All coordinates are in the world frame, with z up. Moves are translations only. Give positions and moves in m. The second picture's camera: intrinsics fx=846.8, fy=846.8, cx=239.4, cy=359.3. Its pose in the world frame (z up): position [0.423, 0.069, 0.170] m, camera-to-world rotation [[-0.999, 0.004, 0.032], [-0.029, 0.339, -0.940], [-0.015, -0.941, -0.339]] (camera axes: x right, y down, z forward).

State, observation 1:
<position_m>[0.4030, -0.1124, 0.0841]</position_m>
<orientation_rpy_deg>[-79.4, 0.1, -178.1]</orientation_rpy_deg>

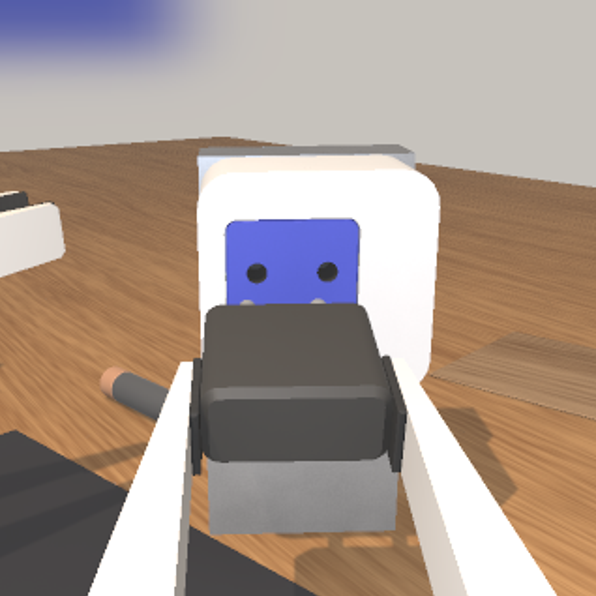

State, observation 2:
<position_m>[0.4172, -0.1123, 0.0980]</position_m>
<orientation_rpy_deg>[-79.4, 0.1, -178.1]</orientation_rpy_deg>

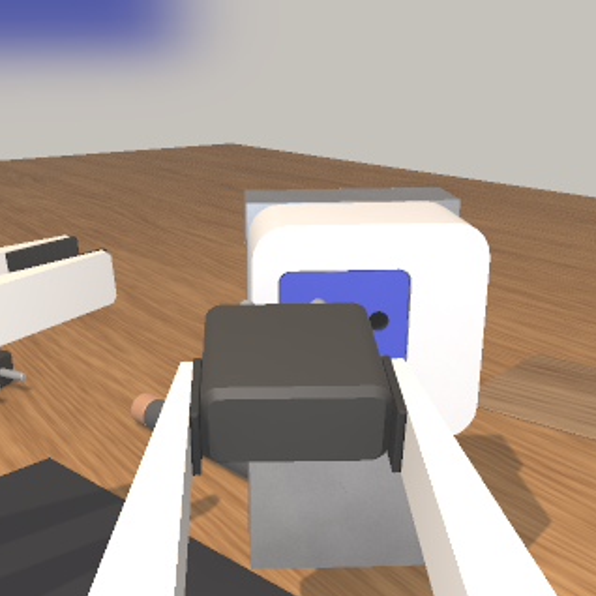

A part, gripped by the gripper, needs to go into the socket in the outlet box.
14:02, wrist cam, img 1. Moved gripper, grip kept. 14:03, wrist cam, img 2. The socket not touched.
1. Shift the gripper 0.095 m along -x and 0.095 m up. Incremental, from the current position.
[-0.0950, 0.0000, 0.0950]
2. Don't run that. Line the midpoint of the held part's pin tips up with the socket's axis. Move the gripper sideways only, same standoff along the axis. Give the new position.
[0.4003, -0.1131, 0.0925]
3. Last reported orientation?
[-79.4, 0.1, -178.1]
